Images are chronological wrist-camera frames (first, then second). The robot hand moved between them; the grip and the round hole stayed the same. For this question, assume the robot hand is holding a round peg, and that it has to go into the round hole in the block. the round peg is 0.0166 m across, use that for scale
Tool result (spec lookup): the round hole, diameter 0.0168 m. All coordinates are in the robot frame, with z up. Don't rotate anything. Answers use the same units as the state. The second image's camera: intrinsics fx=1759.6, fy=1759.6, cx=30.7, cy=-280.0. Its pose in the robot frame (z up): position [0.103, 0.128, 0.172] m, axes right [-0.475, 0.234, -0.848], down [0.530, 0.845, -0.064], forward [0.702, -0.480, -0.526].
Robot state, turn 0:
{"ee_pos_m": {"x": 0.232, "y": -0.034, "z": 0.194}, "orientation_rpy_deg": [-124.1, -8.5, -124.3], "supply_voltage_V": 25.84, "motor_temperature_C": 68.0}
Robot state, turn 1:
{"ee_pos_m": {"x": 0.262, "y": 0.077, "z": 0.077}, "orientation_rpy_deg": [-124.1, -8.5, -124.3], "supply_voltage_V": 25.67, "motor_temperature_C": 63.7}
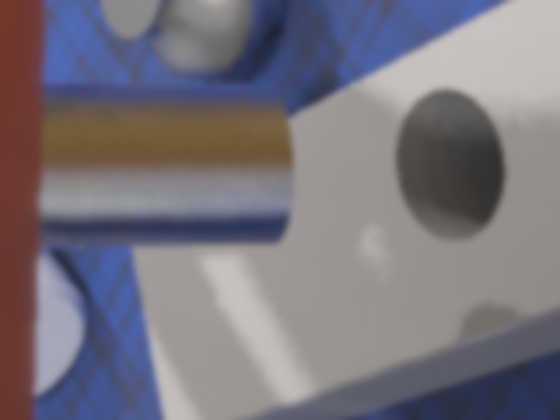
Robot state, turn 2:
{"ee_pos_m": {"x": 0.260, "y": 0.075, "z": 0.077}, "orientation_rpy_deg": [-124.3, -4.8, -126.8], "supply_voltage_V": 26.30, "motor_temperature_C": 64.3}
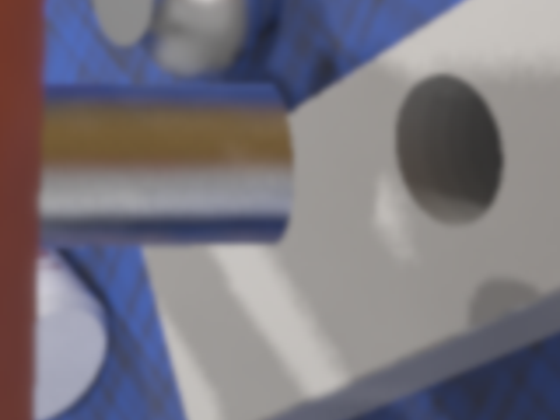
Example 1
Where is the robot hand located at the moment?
{"x": 0.260, "y": 0.075, "z": 0.077}
